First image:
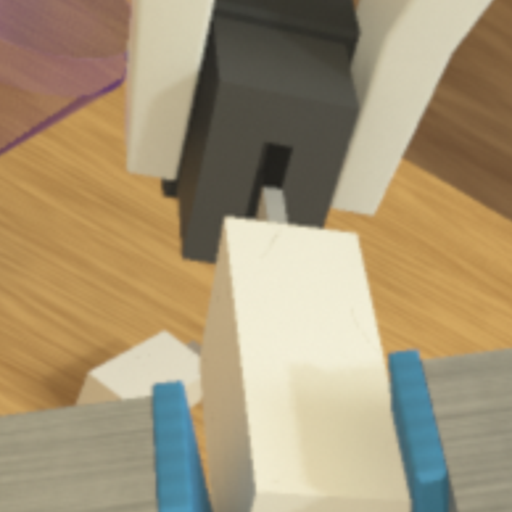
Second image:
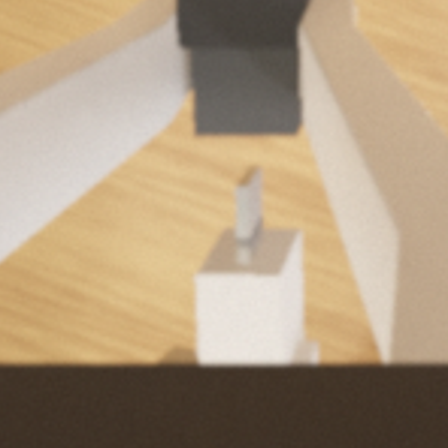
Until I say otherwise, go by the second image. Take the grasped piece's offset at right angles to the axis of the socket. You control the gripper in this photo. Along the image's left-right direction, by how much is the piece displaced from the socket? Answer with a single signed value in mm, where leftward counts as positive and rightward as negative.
+1.7 mm
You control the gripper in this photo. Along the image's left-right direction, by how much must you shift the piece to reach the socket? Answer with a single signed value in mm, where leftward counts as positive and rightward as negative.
-1.7 mm
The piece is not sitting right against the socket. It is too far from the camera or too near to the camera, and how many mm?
Too near to the camera, by 1.3 mm.
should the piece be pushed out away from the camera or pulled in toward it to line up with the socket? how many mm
pushed out away from the camera, 1.3 mm
